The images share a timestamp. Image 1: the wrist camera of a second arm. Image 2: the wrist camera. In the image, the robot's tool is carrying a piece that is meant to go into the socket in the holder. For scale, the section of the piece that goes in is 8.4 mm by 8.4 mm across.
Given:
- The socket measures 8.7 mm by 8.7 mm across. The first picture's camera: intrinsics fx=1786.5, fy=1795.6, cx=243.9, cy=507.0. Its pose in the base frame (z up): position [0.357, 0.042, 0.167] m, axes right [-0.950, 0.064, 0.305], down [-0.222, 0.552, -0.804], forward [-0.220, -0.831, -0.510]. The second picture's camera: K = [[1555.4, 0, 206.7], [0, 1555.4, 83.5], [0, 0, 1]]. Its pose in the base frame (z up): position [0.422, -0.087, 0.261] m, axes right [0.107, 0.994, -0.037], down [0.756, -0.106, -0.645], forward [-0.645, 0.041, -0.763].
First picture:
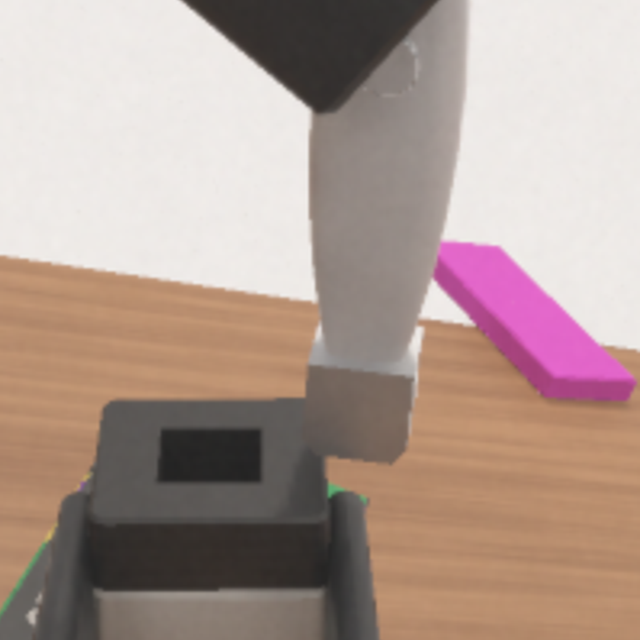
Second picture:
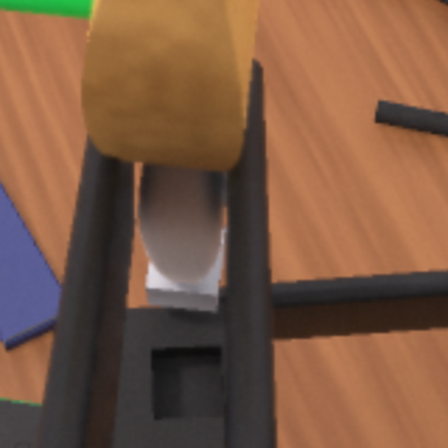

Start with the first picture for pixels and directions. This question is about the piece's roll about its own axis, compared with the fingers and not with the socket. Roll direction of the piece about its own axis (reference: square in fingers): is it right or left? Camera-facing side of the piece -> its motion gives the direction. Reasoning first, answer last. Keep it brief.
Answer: Across its tip, its midline runs from (320, 435) to (395, 444)
Square in the fingers, that would run from (320, 437) to (395, 442)
So it's rolled about 6° left
Answer: Left
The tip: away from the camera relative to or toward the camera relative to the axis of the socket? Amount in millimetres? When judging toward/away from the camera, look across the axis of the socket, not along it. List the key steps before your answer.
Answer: Tip at (357, 440), socket at (210, 454)
Gap along the axis ≈ 1.6 mm
Pushed straight in, it lands at (357, 456)
Its miss has a component of 1.1 px toward the camera
Scale that way ≈ 6.37 px/mm
Offset = 1.1 / 6.37 = 0.2 mm
Answer: Toward, 0.2 mm
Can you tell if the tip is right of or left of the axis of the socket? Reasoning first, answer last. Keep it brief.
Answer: Tip at (357, 440), socket at (210, 454)
Gap along the axis ≈ 1.6 mm
Pushed straight in, it lands at (357, 456)
Its miss has a component of 147.1 px right
Scale that way ≈ 11.98 px/mm
Offset = 147.1 / 11.98 = 12.3 mm
Answer: Right
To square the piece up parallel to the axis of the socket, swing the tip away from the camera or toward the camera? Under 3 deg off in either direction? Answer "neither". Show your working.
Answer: If it were straight, the piece would be seen about 59° from end-on
It's seen about 59° from end-on
Its tail end leans 59 - 59 = 0°
Answer: neither
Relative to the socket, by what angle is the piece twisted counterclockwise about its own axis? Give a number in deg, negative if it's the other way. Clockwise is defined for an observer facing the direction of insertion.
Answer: -9
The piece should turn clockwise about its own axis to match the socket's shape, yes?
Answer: No
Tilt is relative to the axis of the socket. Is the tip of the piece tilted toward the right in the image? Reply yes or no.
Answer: no
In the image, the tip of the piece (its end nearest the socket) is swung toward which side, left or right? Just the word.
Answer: left
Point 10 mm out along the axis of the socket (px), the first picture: (208, 348)
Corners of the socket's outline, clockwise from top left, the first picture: (160, 428), (262, 427), (262, 482), (156, 483)
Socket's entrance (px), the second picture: (187, 382)
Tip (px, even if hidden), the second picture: (186, 280)
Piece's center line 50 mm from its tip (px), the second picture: (181, 117)
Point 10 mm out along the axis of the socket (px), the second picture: (186, 365)
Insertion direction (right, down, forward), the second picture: [0.00, 0.37, 0.93]
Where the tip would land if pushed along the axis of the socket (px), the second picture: (186, 283)
